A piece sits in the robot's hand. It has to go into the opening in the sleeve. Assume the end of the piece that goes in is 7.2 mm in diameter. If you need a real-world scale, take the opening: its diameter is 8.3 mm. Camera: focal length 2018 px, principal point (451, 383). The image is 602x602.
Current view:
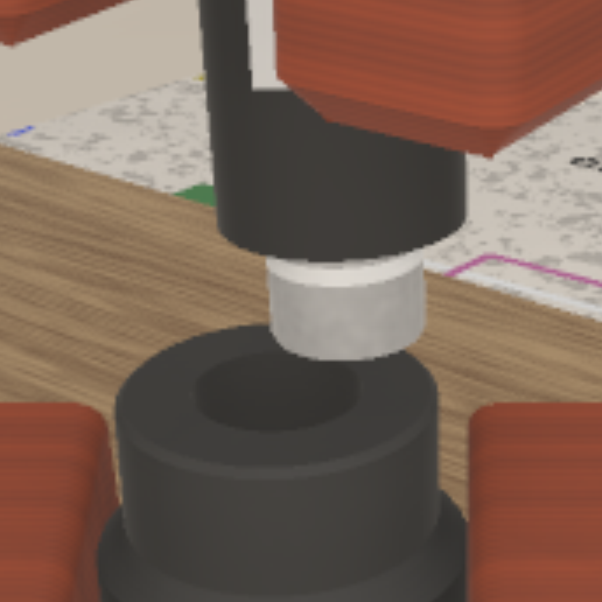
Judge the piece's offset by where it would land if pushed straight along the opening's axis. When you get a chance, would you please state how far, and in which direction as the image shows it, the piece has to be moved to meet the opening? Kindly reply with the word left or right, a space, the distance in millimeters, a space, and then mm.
left 3.5 mm

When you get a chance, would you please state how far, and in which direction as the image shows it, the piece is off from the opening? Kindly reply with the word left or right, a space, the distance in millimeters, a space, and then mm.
right 3.5 mm

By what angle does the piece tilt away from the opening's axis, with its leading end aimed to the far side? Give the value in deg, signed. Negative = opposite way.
-3

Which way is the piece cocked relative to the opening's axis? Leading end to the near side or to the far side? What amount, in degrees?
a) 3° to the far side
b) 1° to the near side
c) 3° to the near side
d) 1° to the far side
c

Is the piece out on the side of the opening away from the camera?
No

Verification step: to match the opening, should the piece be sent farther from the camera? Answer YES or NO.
YES
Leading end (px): (349, 330)
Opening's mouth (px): (277, 390)
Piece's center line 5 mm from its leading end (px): (343, 230)
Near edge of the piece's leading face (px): (351, 362)
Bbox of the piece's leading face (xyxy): [272, 301, 425, 362]
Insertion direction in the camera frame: [0.00, 0.88, 0.47]
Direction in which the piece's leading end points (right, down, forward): [0.03, 0.91, 0.42]
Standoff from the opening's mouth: 0.38 cm
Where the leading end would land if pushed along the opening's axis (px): (351, 401)
